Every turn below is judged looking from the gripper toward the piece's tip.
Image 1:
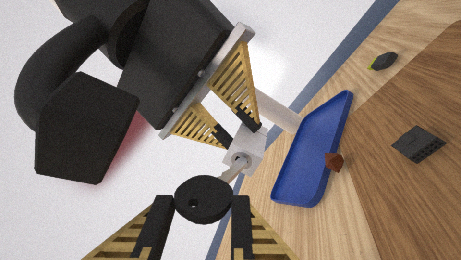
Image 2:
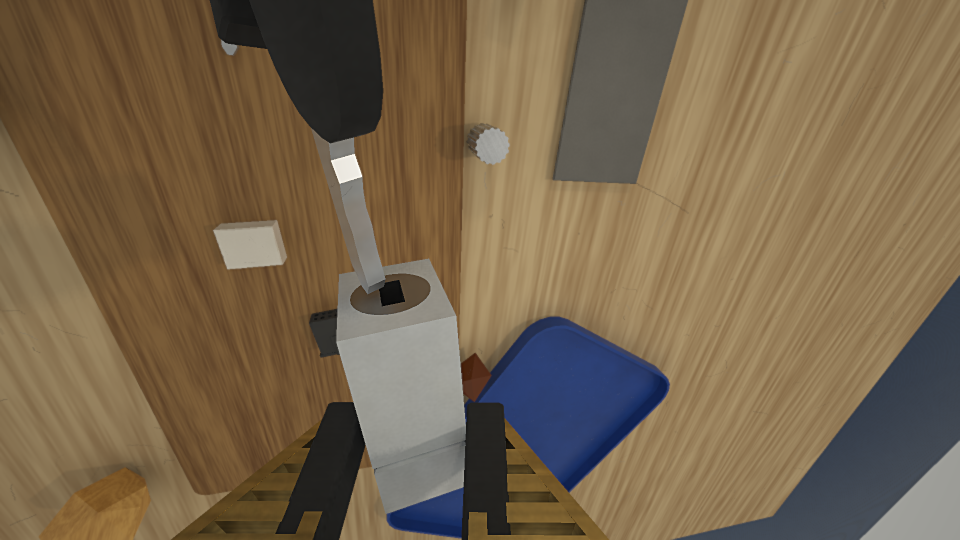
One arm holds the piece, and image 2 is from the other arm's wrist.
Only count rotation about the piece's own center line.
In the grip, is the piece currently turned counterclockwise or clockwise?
Clockwise
